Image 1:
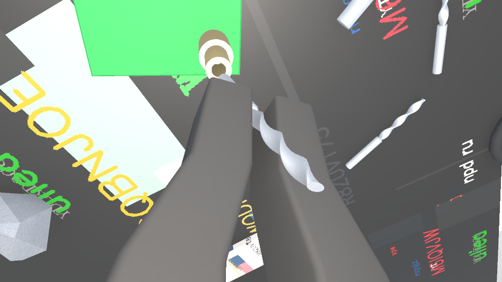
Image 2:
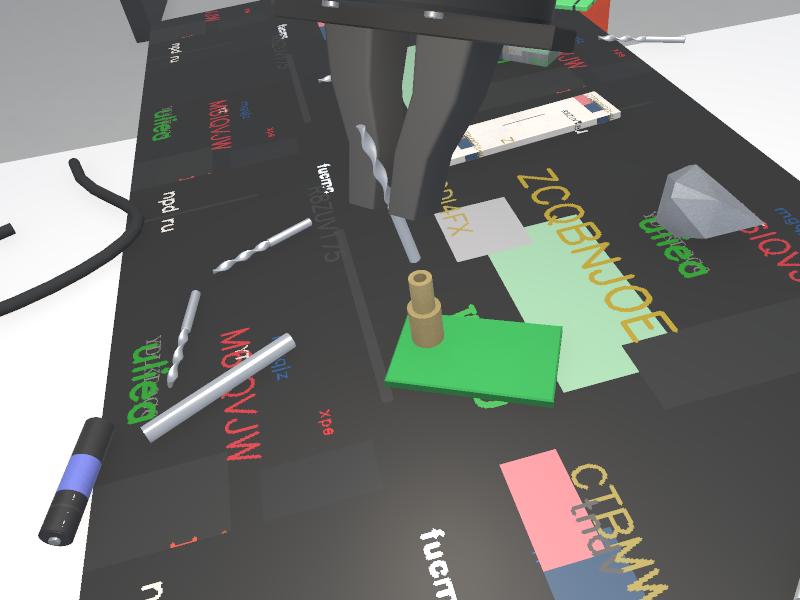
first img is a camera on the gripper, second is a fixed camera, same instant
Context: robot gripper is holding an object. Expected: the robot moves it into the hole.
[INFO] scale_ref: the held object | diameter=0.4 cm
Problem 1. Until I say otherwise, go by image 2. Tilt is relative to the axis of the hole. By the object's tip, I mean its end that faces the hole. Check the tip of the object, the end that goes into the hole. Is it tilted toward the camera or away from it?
Toward the camera
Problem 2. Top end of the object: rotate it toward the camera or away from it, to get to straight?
Toward
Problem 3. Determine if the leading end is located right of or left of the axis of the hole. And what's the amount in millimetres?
1 mm left
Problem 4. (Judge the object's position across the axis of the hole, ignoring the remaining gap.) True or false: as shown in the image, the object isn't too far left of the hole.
False
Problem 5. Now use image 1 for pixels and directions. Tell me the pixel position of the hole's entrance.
(218, 70)
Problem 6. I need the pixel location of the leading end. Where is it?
(223, 79)
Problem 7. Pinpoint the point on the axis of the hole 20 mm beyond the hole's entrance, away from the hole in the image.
(223, 94)
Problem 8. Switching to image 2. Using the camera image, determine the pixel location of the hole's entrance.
(419, 277)
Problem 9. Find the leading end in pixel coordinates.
(415, 260)
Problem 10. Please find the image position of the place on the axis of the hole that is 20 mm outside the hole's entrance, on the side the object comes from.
(413, 233)
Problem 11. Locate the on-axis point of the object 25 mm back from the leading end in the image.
(391, 202)
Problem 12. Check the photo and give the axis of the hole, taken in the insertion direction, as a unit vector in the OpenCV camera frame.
[0.12, 0.72, 0.68]
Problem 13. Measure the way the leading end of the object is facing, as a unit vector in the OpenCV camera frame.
[0.32, 0.71, 0.63]
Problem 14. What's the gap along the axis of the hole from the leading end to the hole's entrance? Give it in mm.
8 mm
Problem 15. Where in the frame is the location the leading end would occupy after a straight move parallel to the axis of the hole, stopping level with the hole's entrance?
(417, 277)
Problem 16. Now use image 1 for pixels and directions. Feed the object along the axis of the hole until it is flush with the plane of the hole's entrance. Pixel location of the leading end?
(221, 70)
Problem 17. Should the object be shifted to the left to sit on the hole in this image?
Yes
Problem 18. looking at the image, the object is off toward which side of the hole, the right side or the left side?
the right side
